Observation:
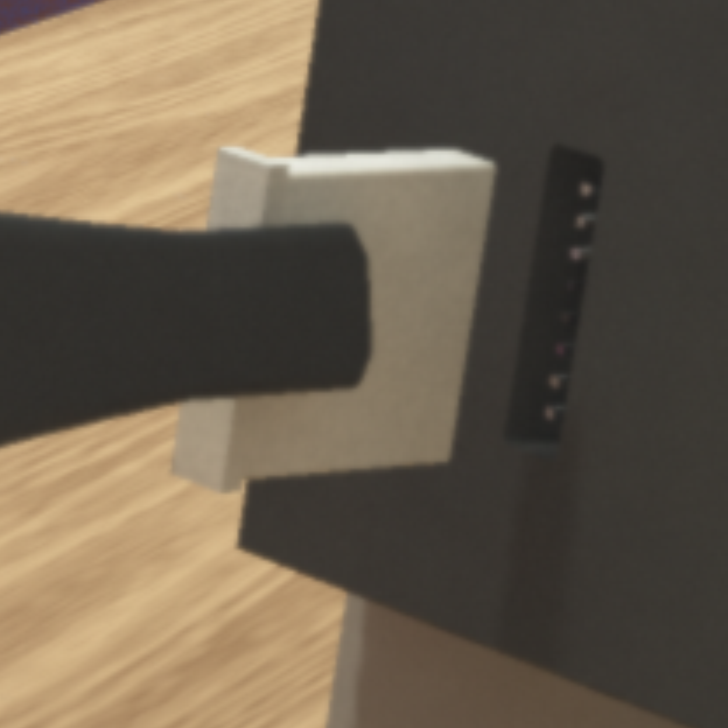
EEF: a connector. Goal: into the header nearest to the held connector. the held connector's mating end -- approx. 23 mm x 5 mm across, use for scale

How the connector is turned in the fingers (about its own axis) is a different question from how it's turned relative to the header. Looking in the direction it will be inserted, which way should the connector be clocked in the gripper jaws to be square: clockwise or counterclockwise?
Counterclockwise
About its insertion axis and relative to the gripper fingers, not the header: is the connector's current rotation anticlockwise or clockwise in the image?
clockwise
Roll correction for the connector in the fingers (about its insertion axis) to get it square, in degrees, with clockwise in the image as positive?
-16°
